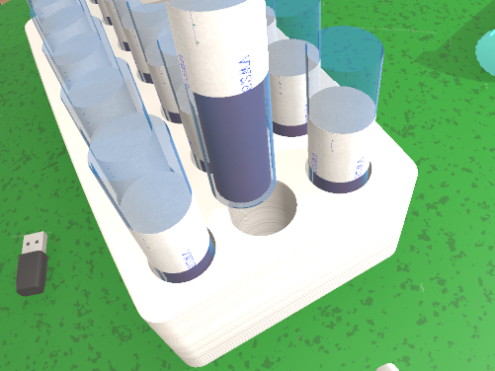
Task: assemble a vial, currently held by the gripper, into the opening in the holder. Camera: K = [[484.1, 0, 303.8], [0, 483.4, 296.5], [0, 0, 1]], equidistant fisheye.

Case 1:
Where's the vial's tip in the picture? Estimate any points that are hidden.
(243, 183)

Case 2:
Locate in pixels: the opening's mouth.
(262, 206)

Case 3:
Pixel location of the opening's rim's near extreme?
(268, 235)

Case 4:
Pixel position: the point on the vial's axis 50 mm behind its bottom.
(224, 59)

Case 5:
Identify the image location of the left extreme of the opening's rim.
(227, 213)

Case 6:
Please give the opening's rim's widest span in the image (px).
70 px

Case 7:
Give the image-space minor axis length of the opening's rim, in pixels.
57 px

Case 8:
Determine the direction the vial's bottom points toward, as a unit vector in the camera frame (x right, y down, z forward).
[-0.01, 0.39, 0.92]

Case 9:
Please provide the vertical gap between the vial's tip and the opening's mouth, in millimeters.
9.8 mm

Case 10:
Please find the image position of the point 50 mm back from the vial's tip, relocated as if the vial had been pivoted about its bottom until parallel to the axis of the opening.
(217, 60)

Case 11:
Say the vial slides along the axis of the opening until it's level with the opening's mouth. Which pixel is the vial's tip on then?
(247, 200)

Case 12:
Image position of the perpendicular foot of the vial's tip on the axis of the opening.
(259, 188)

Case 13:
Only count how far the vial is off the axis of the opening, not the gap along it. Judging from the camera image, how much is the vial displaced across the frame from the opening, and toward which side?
4.4 mm toward the left

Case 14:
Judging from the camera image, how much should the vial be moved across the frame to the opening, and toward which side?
4.4 mm toward the right

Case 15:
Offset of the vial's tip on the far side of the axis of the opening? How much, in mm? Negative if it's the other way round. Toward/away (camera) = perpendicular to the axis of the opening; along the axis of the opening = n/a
3.4

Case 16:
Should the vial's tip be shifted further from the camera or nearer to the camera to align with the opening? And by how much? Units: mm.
nearer, 3.4 mm

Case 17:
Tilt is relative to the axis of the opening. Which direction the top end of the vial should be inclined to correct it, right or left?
It should be inclined to the left.
